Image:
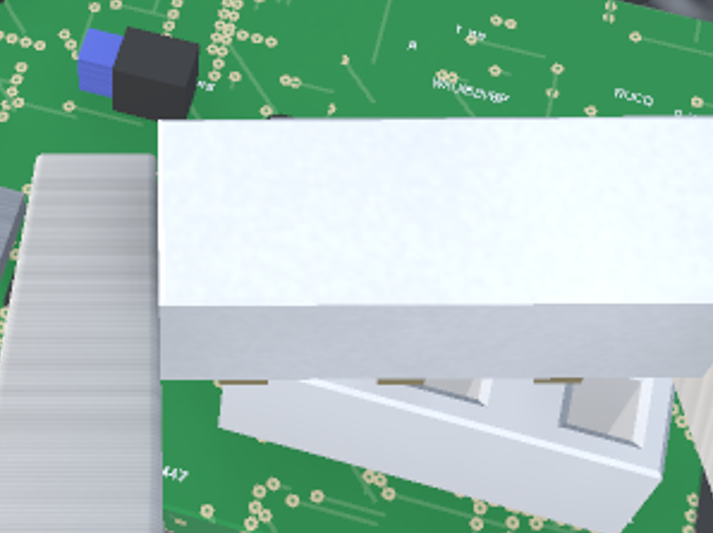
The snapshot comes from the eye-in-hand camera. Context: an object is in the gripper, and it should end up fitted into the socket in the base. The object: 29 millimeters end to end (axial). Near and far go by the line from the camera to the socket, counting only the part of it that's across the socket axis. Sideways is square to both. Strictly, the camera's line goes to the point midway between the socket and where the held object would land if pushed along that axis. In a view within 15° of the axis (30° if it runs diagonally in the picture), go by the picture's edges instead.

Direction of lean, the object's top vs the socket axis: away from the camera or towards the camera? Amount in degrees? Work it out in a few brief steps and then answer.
If it were straight, the object would be seen about 23° from end-on
It's seen about 21° from end-on
Its top leans 23 - 21 = 2° towards the camera, so its bottom points away from the camera
Answer: 2 deg towards
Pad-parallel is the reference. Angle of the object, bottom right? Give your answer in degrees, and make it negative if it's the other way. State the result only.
1
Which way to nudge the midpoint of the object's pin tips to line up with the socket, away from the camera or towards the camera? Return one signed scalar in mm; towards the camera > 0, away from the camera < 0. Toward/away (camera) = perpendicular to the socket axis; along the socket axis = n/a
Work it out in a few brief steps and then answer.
Bottom at (398, 362), socket at (453, 358)
Gap along the axis ≈ 1.4 mm
Pushed straight in, it lands at (396, 368)
Its miss has a component of 30.5 px towards the camera
Scale that way ≈ 11.76 px/mm
Offset = 30.5 / 11.76 = 2.6 mm
Answer: -2.6
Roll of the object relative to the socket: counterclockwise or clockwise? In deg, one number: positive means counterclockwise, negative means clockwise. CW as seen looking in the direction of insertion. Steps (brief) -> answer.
Across its bottom, its midline runs from (219, 362) to (577, 361)
Matched to the socket, that would run from (225, 315) to (576, 409)
So it's rolled about 16° counterclockwise
Answer: 16
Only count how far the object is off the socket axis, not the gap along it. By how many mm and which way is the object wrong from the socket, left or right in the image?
3.8 mm left
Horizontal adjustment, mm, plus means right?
3.8 mm
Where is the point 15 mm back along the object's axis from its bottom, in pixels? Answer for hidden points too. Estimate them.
(423, 288)
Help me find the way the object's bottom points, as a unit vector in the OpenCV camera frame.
[0.01, 0.47, 0.88]
